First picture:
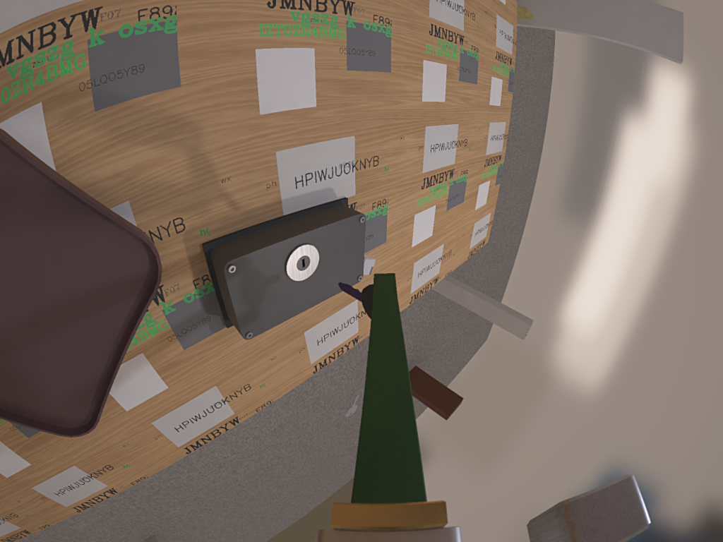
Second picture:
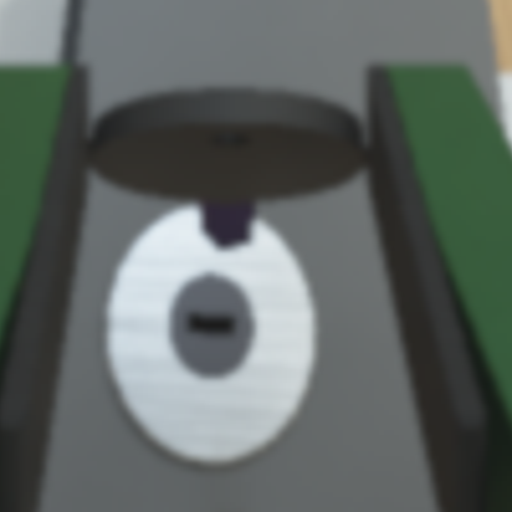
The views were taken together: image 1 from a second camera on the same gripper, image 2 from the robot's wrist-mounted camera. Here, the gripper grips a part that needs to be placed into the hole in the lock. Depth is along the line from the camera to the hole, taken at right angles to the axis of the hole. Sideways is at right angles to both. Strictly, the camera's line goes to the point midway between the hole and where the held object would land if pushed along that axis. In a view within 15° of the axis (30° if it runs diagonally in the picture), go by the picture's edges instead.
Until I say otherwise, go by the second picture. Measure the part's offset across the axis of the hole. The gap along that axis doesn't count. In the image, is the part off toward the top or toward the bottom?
Top
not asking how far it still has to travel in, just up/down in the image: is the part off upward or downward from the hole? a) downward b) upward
b
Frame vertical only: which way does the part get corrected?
Toward the bottom
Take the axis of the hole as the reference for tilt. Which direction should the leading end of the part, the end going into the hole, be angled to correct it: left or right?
left
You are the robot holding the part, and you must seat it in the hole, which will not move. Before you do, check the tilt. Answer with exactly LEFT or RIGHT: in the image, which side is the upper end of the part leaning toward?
LEFT
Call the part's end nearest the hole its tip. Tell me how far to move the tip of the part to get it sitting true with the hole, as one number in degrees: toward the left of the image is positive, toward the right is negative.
6°
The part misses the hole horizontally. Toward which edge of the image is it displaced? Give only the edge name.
left
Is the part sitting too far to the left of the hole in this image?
Yes
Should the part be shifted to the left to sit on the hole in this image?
No
